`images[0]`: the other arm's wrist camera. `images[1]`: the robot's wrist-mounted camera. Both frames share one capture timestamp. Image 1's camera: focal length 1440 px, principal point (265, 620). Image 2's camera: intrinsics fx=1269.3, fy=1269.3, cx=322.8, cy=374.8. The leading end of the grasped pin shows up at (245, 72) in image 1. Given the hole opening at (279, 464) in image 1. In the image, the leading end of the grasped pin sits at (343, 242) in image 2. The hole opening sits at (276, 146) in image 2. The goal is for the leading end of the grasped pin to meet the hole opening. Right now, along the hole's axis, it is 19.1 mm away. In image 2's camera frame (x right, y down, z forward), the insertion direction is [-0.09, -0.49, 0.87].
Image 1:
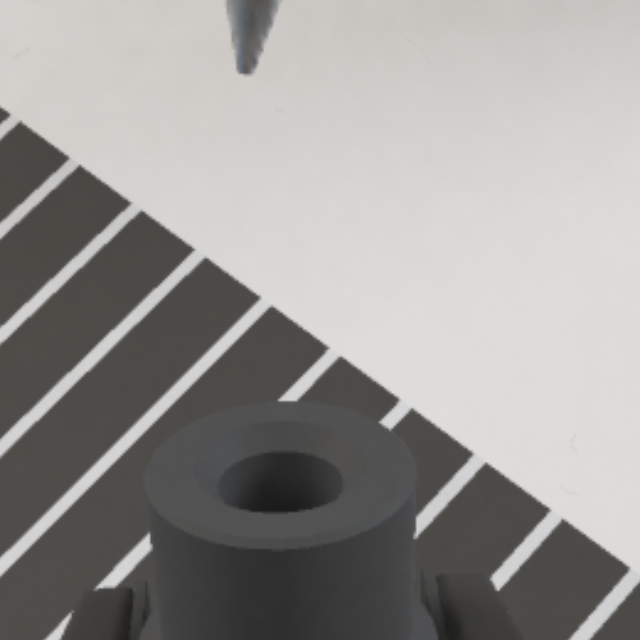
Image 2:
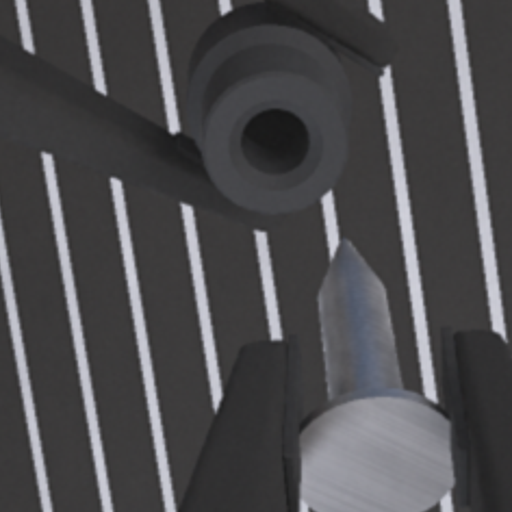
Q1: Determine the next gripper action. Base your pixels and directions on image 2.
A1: Swing the grasped pin's rear end 2.8° right and 9.2° to the near side, pivoting on its tip. Shift the grasped pin 4.4 mm left and 3.0 mm to the near side. Then guide it straight in.
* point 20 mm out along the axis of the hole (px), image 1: (264, 88)
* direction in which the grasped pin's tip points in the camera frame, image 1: [-0.11, 0.83, 0.55]
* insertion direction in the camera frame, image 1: [0.04, 0.79, 0.61]
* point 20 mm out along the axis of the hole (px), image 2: (288, 224)
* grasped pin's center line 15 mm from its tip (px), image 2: (359, 347)
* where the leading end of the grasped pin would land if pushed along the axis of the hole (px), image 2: (324, 165)
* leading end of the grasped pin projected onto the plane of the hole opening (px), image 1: (262, 416)

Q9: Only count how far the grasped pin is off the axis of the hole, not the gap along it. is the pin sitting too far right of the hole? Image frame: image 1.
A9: no

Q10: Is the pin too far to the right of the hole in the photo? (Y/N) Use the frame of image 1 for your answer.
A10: N
